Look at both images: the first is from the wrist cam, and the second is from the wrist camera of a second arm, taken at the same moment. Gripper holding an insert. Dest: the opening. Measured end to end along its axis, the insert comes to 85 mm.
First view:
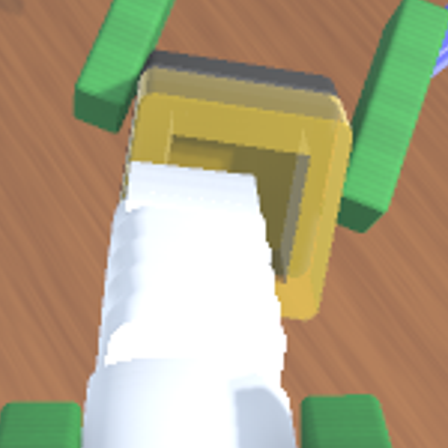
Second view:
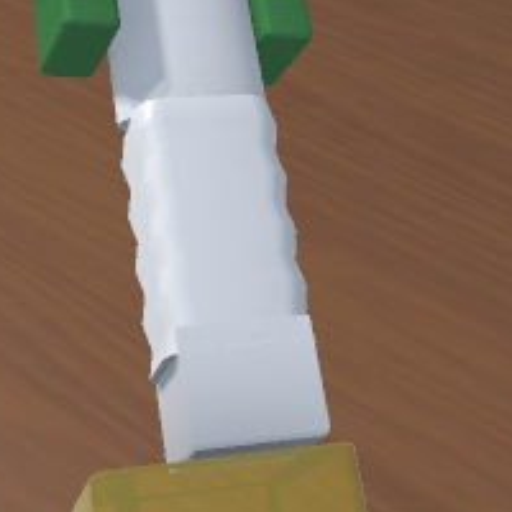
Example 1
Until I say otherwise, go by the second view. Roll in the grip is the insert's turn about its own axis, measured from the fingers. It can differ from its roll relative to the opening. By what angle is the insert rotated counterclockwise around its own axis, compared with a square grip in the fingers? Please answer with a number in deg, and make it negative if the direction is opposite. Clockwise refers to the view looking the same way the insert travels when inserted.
-9
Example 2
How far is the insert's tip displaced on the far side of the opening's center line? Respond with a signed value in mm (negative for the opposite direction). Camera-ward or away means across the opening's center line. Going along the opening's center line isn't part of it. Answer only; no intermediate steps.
3.2
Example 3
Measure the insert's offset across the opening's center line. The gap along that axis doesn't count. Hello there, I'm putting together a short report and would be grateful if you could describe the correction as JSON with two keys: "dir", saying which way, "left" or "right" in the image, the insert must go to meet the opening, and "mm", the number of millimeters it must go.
{"dir": "left", "mm": 5.4}
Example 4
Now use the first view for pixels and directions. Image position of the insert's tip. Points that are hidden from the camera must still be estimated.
x=184, y=223
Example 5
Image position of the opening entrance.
x=229, y=210
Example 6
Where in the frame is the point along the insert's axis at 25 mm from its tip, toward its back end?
x=186, y=307
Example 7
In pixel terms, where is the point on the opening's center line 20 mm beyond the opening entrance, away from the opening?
x=236, y=272
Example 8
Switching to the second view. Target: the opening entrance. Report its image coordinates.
x=204, y=477
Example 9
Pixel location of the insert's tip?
x=246, y=455
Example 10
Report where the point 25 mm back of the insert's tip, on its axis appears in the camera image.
x=216, y=260
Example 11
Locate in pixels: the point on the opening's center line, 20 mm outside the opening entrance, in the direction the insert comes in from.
x=181, y=314
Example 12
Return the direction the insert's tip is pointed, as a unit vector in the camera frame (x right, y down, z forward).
[0.15, 0.92, -0.37]
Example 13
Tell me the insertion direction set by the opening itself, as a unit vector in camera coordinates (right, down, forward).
[0.15, 0.92, -0.37]
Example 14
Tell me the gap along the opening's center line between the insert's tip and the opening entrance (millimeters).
2.3
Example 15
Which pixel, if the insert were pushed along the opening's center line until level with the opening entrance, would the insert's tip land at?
x=249, y=474
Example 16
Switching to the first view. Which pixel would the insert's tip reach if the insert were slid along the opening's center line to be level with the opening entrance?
x=184, y=217
